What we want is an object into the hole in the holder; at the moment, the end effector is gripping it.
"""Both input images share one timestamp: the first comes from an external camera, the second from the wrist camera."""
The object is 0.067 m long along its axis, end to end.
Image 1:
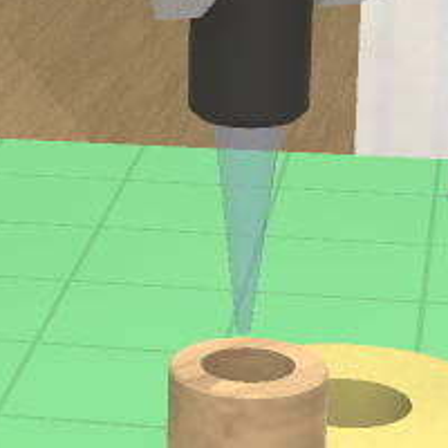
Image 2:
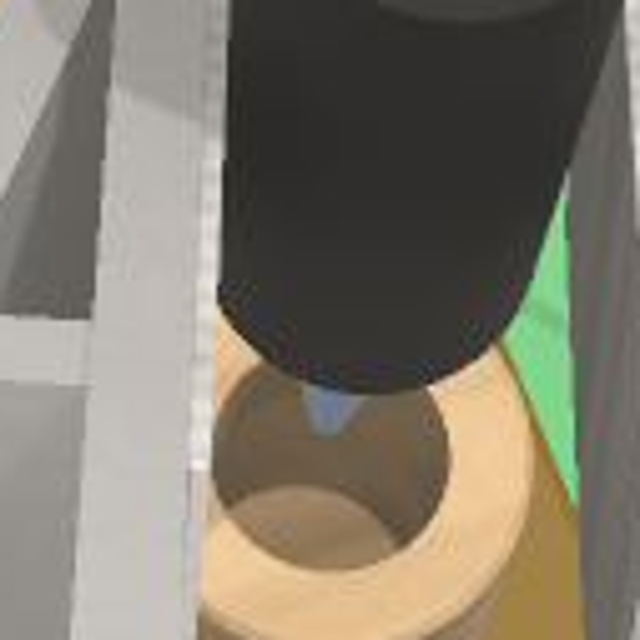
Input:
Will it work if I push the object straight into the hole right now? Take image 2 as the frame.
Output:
Yes. It's lined up and straight, so slide it straight in.
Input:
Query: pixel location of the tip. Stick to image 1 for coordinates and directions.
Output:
[243, 332]
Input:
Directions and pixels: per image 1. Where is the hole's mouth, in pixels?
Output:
[248, 364]
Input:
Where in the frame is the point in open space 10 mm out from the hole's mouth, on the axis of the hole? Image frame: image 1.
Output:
[250, 278]
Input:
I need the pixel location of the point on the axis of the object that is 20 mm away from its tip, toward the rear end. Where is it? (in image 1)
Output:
[247, 156]
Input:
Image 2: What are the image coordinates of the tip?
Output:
[327, 417]
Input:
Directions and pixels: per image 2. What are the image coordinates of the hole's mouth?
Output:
[330, 455]
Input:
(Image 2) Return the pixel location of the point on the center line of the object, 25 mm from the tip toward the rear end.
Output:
[367, 237]
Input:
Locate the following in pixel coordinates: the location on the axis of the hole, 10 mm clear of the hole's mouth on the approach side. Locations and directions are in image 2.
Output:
[345, 392]
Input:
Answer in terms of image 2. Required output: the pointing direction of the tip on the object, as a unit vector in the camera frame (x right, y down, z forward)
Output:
[-0.08, 0.34, 0.94]
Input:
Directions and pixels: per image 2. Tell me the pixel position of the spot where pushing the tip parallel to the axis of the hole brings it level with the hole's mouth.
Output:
[322, 439]
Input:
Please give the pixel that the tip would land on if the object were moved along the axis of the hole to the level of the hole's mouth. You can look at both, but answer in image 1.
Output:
[242, 363]
